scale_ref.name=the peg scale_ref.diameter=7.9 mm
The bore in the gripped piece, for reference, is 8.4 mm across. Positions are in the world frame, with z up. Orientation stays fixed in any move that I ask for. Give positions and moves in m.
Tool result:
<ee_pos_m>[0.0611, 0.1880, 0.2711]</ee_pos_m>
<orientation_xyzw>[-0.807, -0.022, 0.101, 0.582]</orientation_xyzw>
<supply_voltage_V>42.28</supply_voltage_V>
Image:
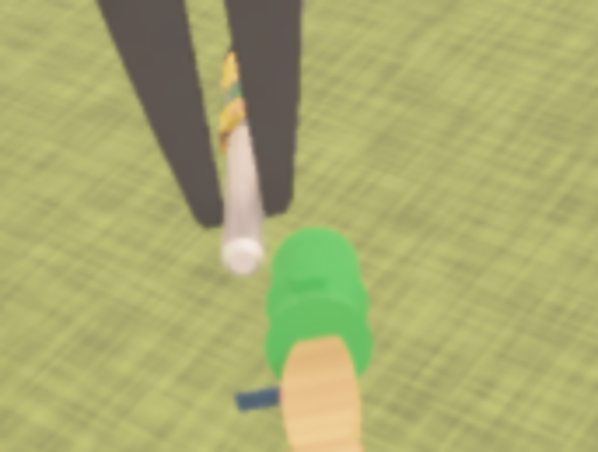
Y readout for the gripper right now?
0.1880
